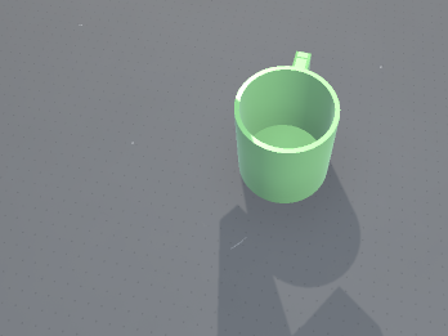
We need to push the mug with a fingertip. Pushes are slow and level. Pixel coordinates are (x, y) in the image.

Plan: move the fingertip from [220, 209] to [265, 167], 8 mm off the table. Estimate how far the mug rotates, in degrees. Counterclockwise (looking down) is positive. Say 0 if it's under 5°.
0
